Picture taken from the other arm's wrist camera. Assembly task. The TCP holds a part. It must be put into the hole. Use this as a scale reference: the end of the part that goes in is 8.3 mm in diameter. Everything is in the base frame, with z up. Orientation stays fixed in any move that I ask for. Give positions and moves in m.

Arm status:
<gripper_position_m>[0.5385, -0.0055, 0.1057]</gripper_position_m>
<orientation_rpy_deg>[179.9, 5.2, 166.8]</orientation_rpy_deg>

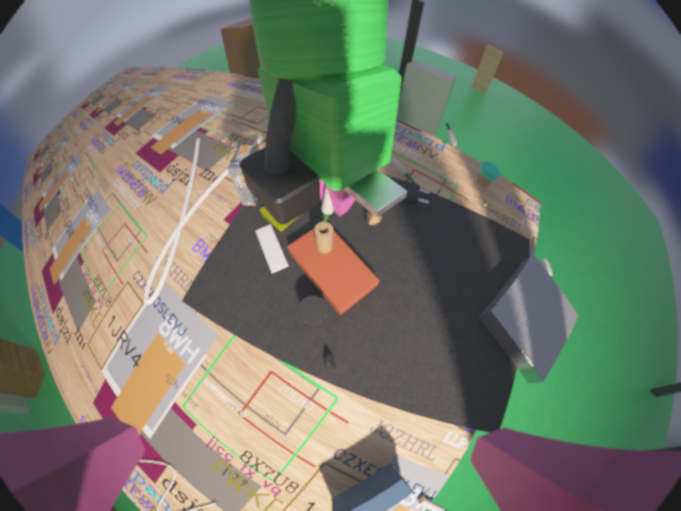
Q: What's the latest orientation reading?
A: [179.9, 5.2, 166.8]
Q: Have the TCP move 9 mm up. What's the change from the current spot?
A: [0.0000, 0.0000, 0.0090]
